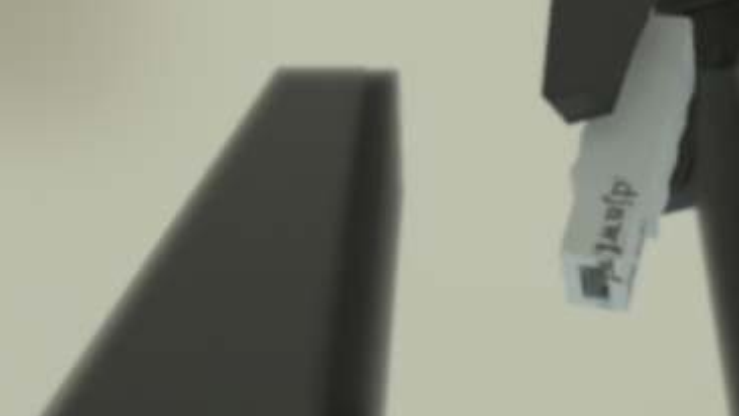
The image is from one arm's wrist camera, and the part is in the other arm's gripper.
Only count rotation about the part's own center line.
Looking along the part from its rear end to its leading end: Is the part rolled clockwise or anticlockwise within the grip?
anticlockwise
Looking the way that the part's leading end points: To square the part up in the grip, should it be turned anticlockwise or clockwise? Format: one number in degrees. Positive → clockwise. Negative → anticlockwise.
31
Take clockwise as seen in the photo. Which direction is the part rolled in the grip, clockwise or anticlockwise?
clockwise
